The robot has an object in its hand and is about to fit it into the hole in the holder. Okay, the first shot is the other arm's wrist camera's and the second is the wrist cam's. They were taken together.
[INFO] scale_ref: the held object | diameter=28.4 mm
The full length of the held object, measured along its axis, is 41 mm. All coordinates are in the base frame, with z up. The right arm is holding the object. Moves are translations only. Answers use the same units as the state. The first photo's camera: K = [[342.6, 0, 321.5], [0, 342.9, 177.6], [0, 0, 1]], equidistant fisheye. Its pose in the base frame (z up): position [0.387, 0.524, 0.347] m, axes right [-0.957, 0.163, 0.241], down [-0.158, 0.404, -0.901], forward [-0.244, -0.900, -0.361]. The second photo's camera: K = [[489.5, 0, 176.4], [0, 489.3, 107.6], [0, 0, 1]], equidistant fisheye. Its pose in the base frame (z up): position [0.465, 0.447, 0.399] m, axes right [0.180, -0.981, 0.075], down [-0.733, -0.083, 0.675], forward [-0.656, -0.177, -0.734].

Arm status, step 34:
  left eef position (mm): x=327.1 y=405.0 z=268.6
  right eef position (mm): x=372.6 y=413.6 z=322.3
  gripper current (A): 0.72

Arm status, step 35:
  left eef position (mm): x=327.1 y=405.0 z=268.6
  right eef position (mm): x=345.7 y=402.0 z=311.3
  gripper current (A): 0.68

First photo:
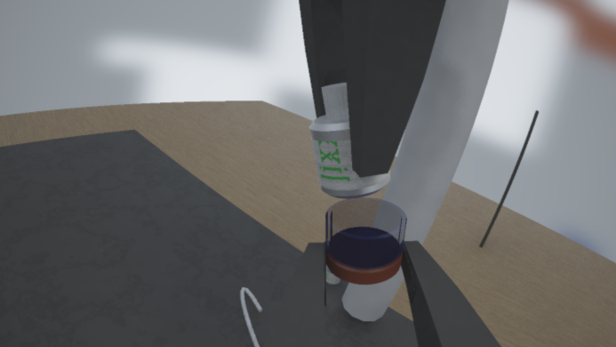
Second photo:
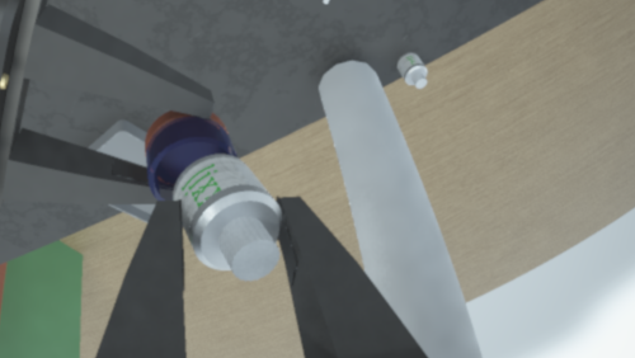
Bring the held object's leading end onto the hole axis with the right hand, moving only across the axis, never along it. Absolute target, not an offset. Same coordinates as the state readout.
x=341.8 y=405.4 z=312.3
